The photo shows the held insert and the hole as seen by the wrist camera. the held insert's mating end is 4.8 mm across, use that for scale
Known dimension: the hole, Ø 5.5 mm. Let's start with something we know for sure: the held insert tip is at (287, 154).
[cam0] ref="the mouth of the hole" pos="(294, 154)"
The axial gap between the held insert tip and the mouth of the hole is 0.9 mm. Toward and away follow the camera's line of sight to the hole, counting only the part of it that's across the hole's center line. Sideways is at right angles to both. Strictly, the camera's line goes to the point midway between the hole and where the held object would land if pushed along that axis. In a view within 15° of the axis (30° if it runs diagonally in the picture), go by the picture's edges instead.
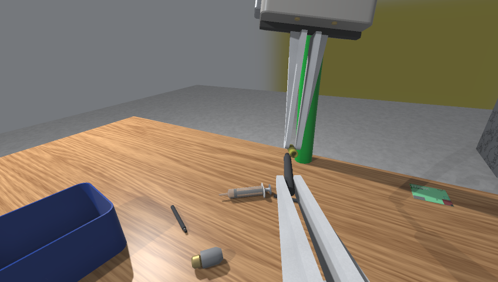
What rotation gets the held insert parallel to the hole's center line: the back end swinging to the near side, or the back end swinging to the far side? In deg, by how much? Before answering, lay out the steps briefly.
Tip at (287, 154)
50 mm back along its center line: (288, 174)
If it were straight, that would be at (296, 174)
The difference has a component of 3.3 px to the near side
At about 1.13 px/mm, that's 3.3 / 1.13 = 2.9 mm
Its back end leans asin(2.9 / 50) = 3° that way, so its tip points to the far side
Answer: Far side, 3 deg
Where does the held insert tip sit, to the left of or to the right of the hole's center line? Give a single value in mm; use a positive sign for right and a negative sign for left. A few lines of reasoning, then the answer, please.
Tip at (287, 154), hole at (294, 154)
Gap along the axis ≈ 0.9 mm
Pushed straight in, it lands at (287, 154)
Its miss has a component of 6.5 px left
Scale that way ≈ 0.97 px/mm
Offset = 6.5 / 0.97 = 6.7 mm
Answer: -6.7
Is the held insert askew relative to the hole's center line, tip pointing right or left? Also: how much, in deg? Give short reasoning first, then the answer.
Tip at (287, 154)
50 mm back along its center line: (288, 174)
If it were straight, that would be at (296, 174)
The difference has a component of 6.6 px left
At about 1.23 px/mm, that's 6.6 / 1.23 = 5.4 mm
Its back end leans asin(5.4 / 50) = 6° that way, so its tip points right
Answer: Right, 6 deg
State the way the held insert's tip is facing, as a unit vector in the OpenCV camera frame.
[0.14, -0.26, 0.95]
